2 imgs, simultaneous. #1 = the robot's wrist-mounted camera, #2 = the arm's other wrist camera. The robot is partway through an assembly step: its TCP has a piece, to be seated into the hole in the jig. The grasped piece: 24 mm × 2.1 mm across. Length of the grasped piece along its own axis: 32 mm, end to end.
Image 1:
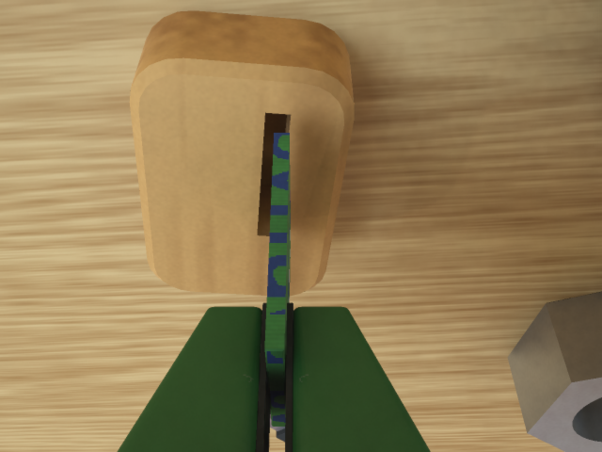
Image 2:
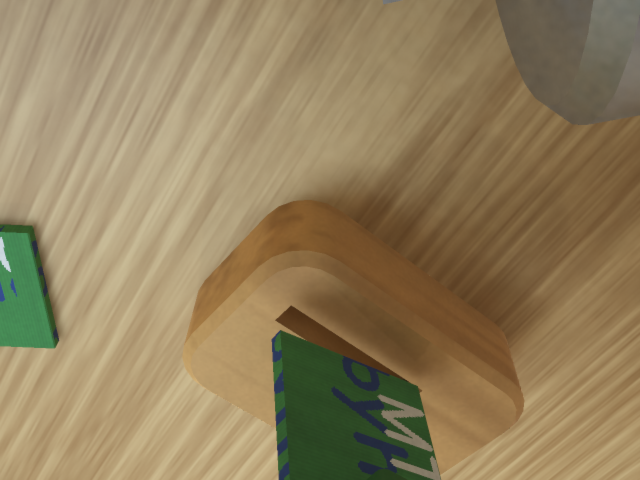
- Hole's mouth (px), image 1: (272, 180)
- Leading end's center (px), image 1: (283, 187)
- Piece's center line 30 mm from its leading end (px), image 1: (277, 377)
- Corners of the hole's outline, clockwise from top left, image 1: (265, 112), (291, 114), (278, 236), (257, 235)
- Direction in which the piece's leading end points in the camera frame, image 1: [0.01, -0.81, 0.59]
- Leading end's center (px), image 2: (347, 362)
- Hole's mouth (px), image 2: (351, 356)
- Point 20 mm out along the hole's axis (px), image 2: (354, 471)
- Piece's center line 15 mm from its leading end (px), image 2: (362, 456)
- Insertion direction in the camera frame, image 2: [0.03, -0.56, 0.83]
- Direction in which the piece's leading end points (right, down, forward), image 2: [-0.09, -0.63, 0.77]
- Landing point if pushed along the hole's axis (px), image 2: (347, 343)
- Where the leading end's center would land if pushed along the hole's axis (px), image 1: (283, 170)
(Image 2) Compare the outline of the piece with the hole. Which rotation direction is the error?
Counterclockwise
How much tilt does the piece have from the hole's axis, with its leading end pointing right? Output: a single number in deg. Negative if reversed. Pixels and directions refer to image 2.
-6
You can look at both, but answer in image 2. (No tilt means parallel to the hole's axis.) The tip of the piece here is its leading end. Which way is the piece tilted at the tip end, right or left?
Left
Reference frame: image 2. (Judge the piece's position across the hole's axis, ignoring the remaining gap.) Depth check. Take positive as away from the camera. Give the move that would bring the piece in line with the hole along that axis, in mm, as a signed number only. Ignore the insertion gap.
+3
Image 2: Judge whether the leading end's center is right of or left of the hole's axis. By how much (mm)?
Left, 1 mm
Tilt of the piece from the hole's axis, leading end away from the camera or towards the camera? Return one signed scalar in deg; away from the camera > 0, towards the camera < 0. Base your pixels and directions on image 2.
-5
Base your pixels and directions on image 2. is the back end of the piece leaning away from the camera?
yes
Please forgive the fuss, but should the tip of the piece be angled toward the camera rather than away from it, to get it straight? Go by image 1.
No
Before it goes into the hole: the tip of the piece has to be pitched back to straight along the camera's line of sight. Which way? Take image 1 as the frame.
Away from the lens
